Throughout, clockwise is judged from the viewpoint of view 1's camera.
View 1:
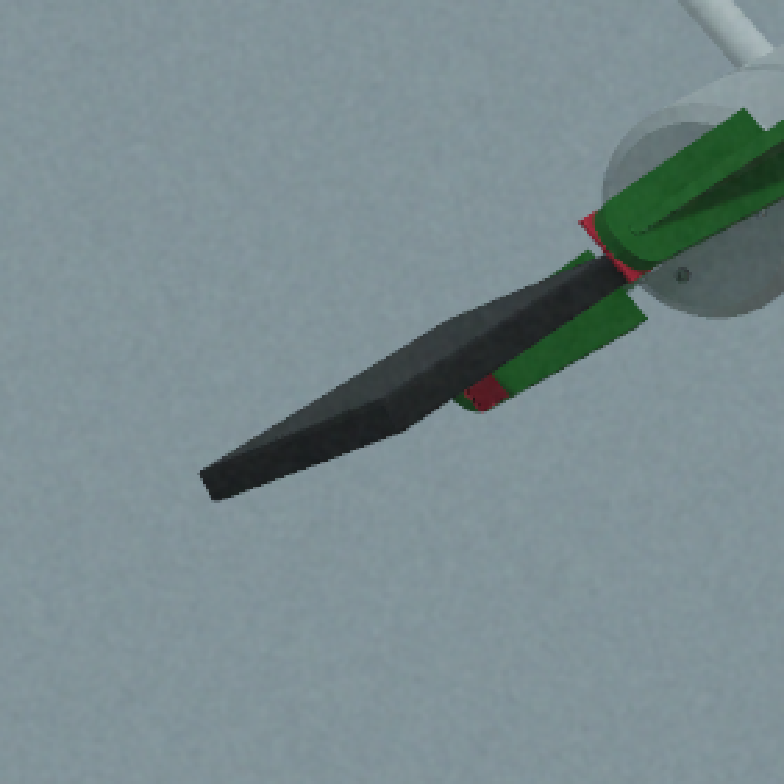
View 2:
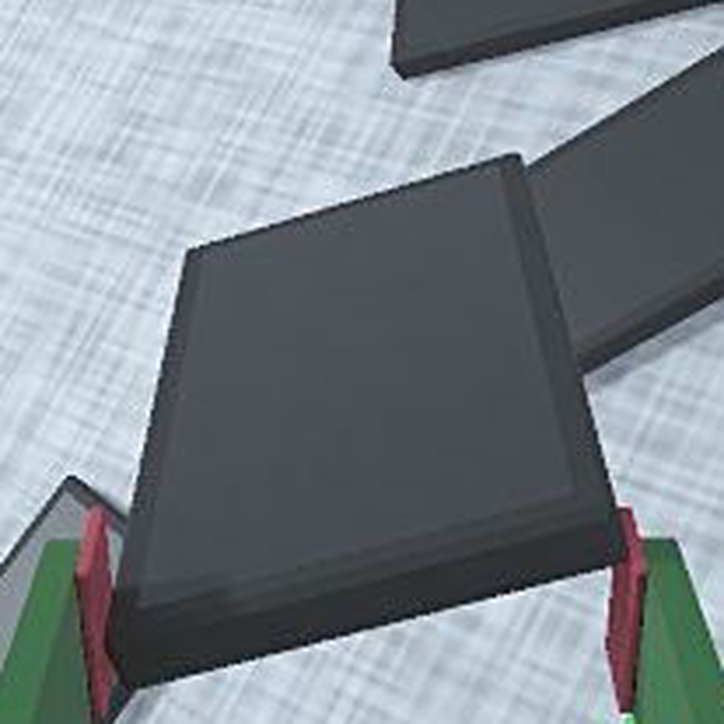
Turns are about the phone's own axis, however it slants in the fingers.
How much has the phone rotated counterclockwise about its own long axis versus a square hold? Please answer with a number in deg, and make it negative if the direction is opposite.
-17
